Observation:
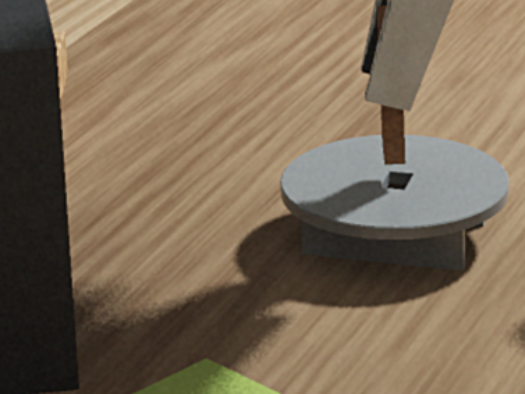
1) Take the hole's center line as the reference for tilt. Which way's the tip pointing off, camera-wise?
Away from the camera.
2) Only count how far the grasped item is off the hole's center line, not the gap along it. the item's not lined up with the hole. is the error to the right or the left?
to the left
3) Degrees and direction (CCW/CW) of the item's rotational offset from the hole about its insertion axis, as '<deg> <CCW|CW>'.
17 CCW
